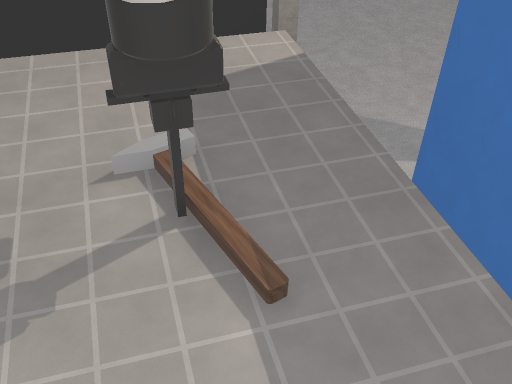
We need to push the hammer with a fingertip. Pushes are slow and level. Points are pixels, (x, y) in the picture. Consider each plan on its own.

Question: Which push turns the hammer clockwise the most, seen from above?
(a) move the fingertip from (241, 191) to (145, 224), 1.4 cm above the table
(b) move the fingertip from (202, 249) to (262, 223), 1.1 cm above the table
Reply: (a)
